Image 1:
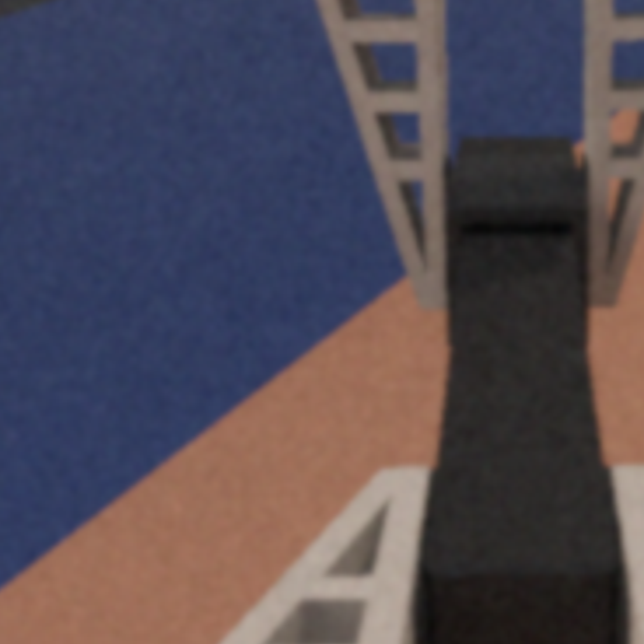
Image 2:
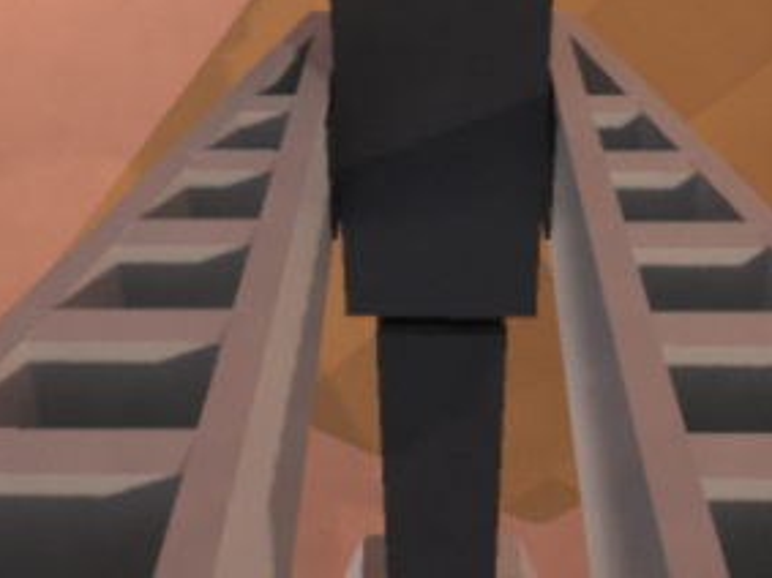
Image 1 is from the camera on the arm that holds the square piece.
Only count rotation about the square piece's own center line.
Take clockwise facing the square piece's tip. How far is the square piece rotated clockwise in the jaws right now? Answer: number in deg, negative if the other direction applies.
0

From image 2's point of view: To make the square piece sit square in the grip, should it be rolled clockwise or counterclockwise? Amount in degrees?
0°
